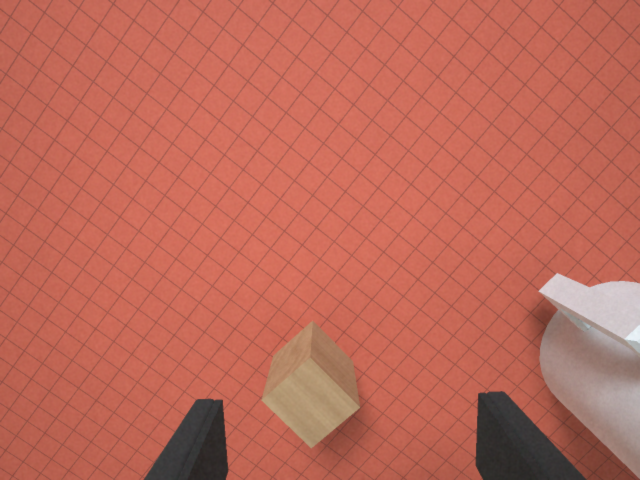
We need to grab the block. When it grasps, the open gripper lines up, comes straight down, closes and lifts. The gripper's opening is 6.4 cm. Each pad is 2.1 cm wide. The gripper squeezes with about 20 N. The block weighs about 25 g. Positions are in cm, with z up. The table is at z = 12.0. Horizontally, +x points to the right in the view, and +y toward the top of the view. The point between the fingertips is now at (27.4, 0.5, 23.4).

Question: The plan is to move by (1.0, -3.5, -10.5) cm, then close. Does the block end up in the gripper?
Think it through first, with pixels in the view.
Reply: Open fingertips: (294, 367) and (416, 364)
Their height above the table: 1.0 cm
Way in: a finger hits the block at (287, 423).
Answer: No
